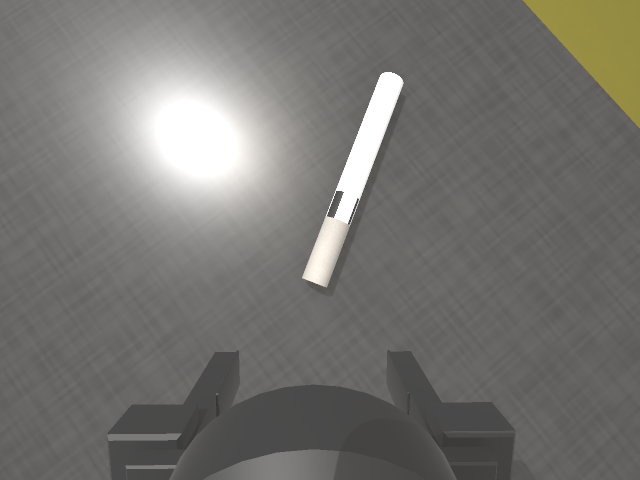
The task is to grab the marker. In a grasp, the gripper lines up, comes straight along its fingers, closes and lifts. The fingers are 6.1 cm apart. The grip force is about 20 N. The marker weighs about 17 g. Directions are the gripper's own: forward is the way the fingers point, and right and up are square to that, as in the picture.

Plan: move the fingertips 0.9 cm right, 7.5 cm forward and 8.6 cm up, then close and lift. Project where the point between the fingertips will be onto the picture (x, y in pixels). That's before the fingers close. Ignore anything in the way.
[328, 167]

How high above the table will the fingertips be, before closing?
2.1 cm

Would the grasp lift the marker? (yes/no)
no

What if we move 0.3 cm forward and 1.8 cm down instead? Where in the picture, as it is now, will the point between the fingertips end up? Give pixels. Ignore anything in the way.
[313, 403]

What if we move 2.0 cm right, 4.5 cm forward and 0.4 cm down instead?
[349, 333]
